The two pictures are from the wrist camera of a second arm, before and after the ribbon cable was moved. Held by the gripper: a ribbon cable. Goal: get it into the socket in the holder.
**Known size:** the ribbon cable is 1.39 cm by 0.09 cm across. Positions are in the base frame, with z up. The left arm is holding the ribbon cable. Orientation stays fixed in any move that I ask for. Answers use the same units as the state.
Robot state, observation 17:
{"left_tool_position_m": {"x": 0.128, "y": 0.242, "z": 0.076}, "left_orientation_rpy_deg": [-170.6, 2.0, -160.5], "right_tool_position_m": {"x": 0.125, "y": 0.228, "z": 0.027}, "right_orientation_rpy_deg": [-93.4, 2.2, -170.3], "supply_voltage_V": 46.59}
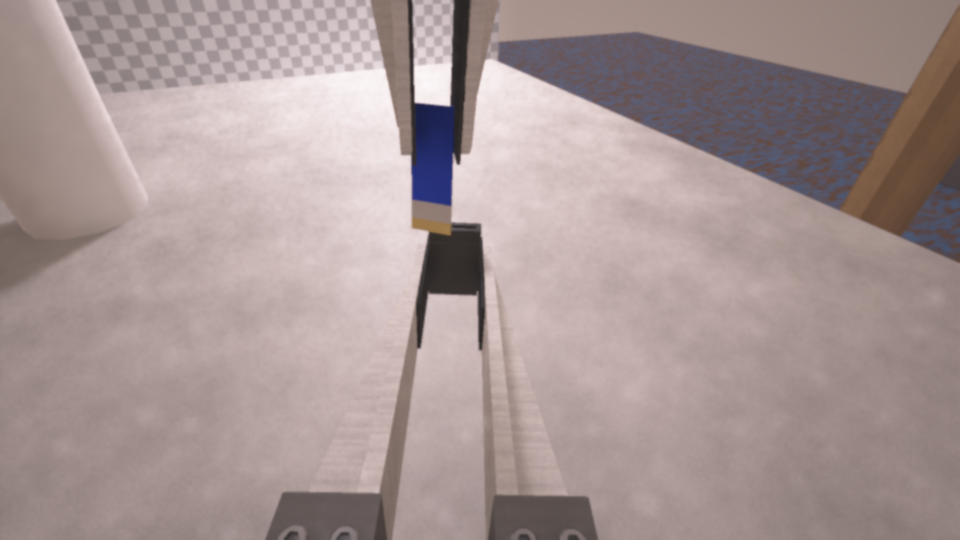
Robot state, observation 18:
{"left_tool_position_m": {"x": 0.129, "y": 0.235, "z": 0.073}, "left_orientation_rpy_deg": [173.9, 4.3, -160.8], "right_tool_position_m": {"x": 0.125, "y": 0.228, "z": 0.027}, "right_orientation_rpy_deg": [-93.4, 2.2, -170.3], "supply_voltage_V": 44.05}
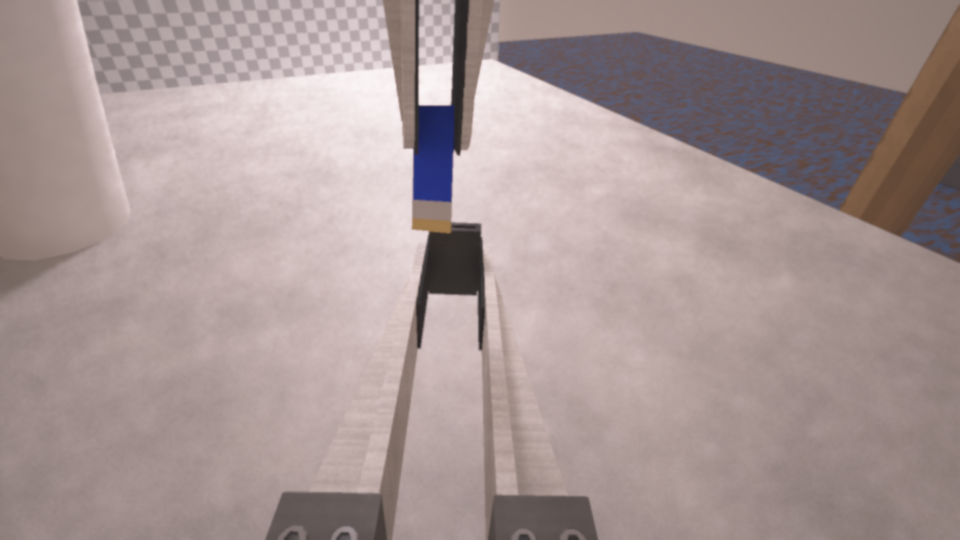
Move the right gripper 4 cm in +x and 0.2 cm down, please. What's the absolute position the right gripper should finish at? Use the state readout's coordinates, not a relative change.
{"x": 0.165, "y": 0.228, "z": 0.025}

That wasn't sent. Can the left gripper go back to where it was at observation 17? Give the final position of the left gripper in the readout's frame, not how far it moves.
{"x": 0.128, "y": 0.242, "z": 0.076}
